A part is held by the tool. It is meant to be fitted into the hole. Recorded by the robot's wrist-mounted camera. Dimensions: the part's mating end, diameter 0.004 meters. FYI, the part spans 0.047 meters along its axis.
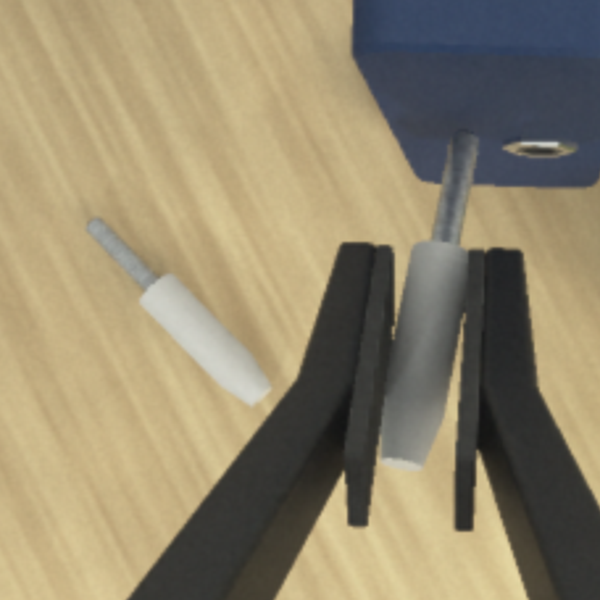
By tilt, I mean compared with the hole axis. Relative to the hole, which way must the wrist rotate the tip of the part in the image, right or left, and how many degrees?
Left, 7.6 degrees

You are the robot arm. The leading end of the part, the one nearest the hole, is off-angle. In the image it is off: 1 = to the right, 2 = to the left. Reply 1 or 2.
1

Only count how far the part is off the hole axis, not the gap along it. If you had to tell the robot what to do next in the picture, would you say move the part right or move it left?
I'd say move it right.

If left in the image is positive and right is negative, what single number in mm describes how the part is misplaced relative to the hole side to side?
+11 mm

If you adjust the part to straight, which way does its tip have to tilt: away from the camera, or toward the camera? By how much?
Toward the camera, 17.3 degrees

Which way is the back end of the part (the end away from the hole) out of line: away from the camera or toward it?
Toward it

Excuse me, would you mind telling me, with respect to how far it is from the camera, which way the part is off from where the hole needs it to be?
Too near the camera
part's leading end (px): (465, 135)
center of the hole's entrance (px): (539, 151)
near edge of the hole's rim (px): (540, 148)
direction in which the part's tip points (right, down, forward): [0.16, -0.93, 0.33]
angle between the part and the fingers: 31.8°
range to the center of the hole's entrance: 19.4 cm

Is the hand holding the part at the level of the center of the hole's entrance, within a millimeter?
yes
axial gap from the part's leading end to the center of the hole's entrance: 1 mm
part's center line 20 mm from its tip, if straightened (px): (460, 280)
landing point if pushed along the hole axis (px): (466, 130)
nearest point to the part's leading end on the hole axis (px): (539, 155)
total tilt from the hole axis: 18.8°
